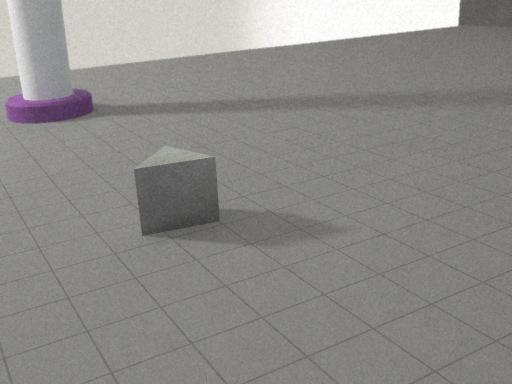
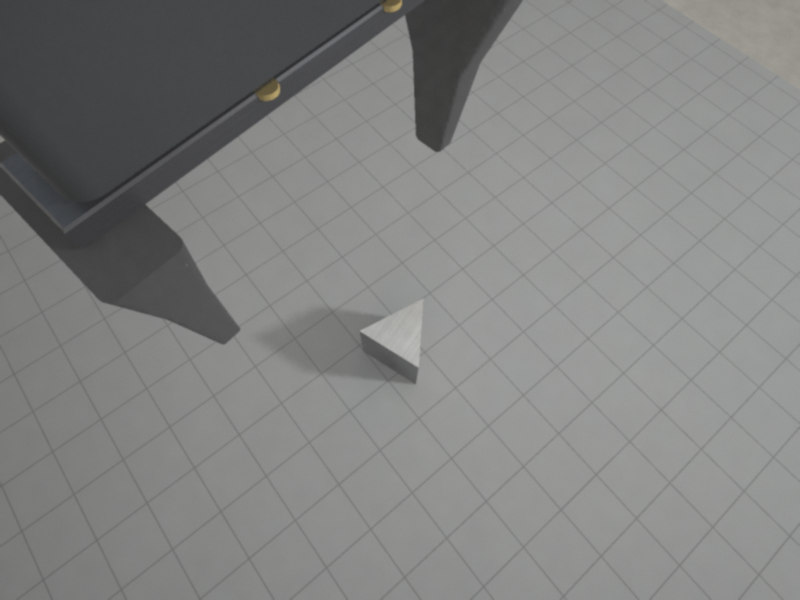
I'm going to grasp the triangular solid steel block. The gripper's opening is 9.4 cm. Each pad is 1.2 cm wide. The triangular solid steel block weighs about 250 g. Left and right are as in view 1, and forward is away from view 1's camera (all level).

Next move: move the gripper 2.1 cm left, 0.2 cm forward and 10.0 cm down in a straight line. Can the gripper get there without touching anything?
Yes
